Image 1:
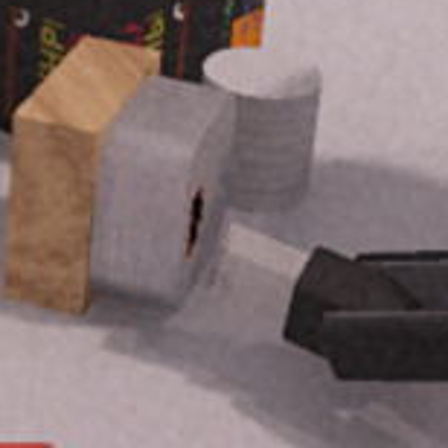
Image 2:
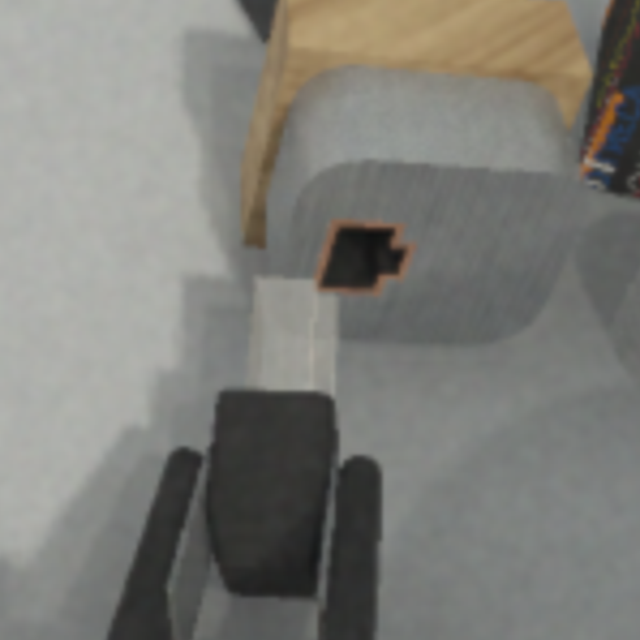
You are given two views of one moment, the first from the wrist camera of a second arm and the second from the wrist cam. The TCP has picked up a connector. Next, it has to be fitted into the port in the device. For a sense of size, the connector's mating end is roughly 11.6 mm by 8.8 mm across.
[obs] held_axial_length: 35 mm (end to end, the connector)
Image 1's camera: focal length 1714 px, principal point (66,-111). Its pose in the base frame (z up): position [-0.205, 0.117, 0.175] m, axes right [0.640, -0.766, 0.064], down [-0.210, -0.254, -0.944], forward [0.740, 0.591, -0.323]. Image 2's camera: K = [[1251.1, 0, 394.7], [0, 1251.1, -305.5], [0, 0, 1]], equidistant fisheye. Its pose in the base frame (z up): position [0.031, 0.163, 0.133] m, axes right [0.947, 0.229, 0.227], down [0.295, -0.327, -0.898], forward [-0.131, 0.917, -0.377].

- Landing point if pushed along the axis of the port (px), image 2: (286,256)
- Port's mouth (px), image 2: (356,258)
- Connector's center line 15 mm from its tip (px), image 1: (298,291)
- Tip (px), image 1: (219,256)
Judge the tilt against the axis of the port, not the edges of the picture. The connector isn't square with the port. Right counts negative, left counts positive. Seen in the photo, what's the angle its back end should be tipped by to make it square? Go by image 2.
-7°
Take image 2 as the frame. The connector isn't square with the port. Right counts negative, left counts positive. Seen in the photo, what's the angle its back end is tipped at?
7°
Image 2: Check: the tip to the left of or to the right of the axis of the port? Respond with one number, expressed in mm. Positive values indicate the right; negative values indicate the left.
-8.4
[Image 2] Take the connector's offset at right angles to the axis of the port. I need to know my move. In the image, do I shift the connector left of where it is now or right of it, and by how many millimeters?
Right of it, 8.4 mm
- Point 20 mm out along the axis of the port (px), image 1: (301,246)
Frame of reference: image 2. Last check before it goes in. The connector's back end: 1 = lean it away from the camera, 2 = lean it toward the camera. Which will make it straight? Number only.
2
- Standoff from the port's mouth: 7.2 mm
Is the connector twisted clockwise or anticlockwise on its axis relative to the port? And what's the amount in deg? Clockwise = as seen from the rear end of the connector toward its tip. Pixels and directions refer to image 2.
Anticlockwise, 14°
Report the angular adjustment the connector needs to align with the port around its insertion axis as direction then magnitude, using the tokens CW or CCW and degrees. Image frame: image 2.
CW 14
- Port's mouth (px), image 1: (194,221)
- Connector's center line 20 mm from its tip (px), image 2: (277,456)
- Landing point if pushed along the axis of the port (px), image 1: (180,247)
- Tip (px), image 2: (289,302)
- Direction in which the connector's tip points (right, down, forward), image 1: [-0.88, -0.33, 0.33]
